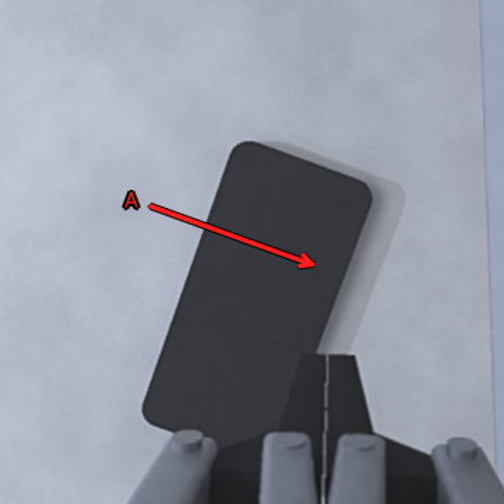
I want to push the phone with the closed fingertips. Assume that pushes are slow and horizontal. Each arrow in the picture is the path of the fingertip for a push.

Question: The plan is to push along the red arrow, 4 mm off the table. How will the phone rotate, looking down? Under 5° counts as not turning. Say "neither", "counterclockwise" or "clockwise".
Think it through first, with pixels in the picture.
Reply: The push goes from [150, 206] to [311, 264].
In the picture, it goes mostly right.
The center of mass is at [256, 303].
The push's line passes above the center of mass.
Pushing right, above the center of mass, turns it clockwise.
Answer: clockwise
